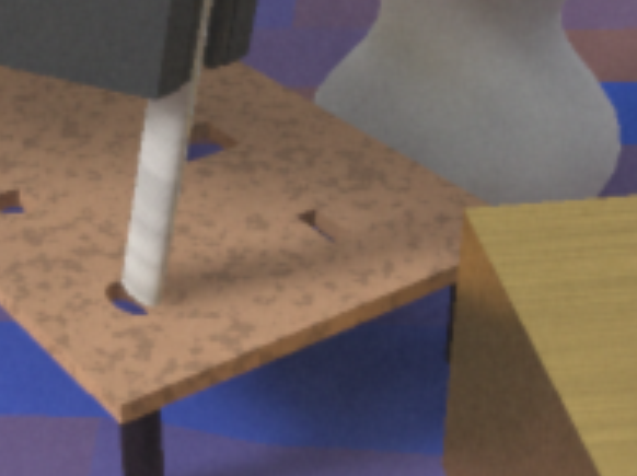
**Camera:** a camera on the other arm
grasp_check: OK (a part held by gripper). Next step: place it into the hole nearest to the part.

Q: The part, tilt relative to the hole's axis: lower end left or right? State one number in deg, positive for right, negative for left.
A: -10
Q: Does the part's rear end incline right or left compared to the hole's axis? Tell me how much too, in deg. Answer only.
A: right, 10°
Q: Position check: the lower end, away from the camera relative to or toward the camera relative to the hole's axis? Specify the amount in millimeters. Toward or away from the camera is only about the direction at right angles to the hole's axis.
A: away, 0.7 mm
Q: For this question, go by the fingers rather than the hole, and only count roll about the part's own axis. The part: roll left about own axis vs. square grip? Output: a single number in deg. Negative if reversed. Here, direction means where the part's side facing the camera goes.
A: 22
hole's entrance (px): [129, 298]
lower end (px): [141, 290]
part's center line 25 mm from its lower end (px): [170, 105]
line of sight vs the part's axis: 56°
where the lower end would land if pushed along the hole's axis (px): [142, 294]
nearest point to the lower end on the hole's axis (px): [128, 294]
